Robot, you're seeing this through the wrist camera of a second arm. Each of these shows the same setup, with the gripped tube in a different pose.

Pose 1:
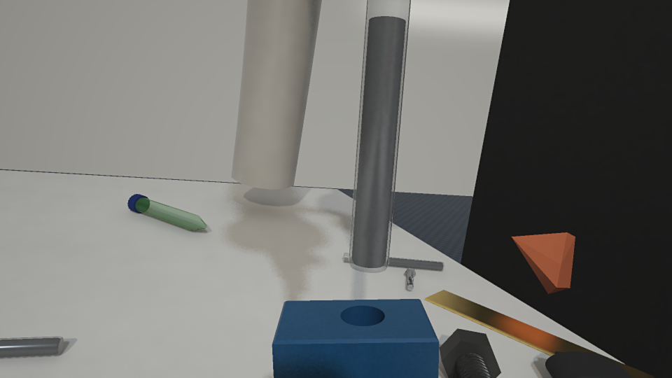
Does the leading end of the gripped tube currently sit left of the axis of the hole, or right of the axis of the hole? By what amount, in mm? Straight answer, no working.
Right, 1 mm

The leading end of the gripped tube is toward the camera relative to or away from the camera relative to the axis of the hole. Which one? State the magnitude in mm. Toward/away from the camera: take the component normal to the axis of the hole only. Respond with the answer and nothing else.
Toward, 1 mm
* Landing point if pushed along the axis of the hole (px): (368, 317)

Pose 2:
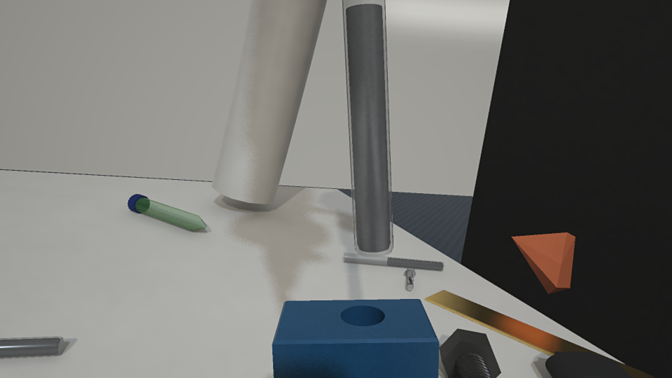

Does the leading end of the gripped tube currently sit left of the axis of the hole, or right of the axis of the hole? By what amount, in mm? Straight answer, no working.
Right, 3 mm

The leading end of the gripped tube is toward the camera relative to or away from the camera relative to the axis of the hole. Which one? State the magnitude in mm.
Away, 2 mm
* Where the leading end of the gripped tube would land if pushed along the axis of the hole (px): (374, 311)

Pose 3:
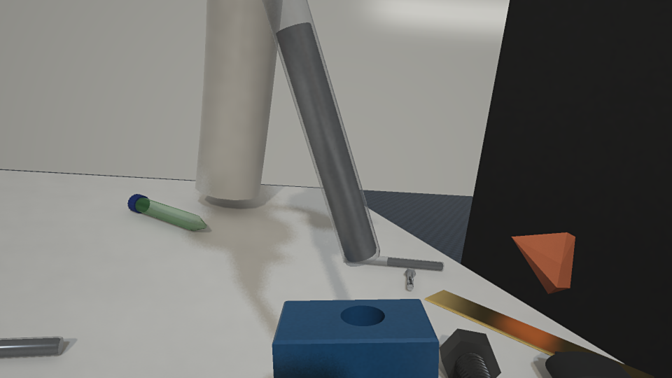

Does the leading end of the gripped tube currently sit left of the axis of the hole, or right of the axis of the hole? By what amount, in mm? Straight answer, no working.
0 mm

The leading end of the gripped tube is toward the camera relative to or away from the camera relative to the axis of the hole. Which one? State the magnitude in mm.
Away, 2 mm
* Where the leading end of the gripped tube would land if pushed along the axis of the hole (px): (363, 310)

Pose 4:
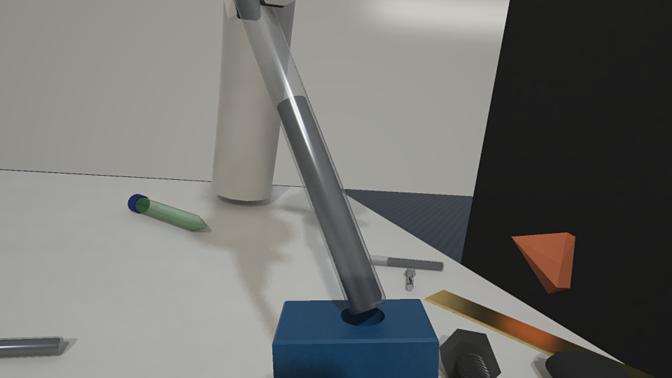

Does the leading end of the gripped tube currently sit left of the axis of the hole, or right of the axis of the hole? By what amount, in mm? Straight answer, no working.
Right, 1 mm

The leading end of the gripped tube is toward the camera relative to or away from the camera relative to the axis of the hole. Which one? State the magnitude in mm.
Toward, 2 mm
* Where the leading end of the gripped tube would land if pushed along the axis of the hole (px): (369, 319)

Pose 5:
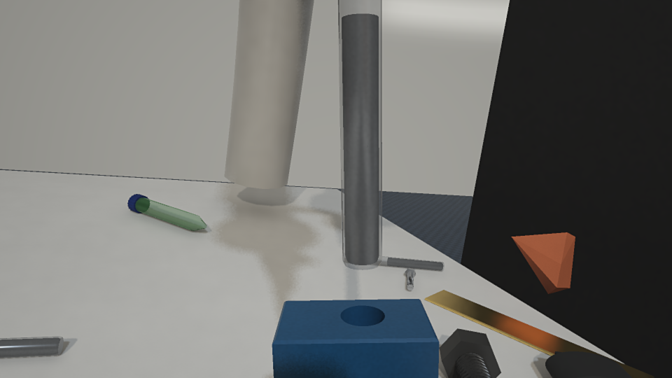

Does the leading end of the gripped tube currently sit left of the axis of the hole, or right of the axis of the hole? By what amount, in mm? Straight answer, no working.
0 mm

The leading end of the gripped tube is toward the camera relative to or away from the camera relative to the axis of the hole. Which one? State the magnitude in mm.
0 mm
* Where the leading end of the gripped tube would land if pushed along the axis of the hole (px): (362, 315)

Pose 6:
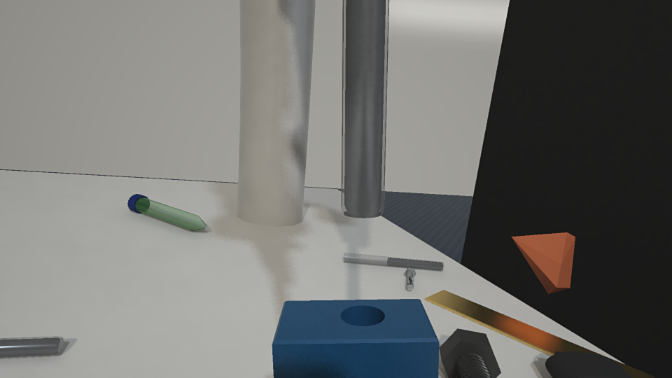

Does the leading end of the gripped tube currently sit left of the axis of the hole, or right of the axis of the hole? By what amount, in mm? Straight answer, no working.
0 mm

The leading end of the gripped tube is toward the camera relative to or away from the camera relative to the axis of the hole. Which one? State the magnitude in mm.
Toward, 5 mm
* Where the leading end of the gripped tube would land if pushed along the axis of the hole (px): (363, 326)

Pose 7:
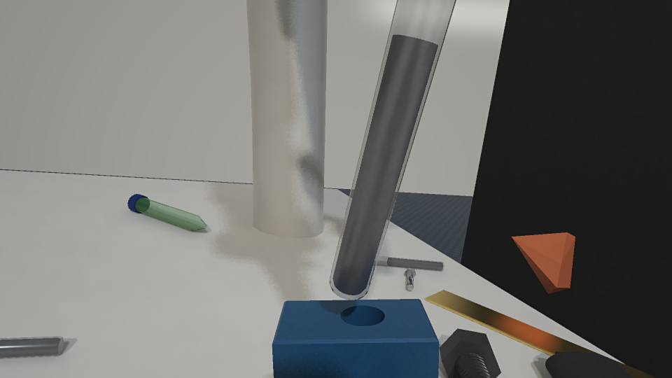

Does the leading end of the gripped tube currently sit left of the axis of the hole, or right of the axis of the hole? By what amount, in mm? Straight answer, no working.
Left, 3 mm

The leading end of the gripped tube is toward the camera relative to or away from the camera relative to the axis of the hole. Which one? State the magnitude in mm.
Toward, 4 mm
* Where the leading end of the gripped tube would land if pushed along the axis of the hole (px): (348, 323)

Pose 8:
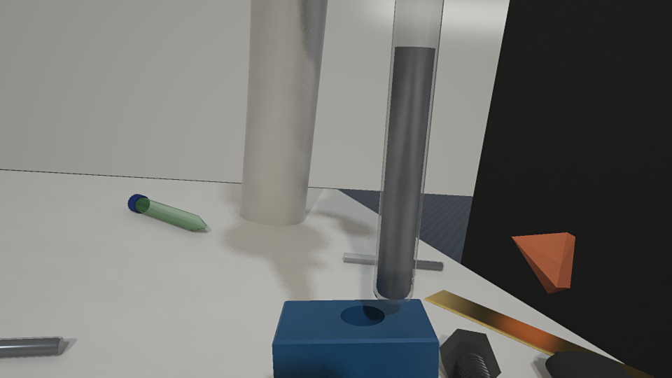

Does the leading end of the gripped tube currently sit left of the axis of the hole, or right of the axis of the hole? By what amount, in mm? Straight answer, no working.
Right, 6 mm

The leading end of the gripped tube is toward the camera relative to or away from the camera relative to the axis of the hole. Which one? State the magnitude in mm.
Toward, 1 mm
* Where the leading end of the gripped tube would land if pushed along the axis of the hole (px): (392, 319)
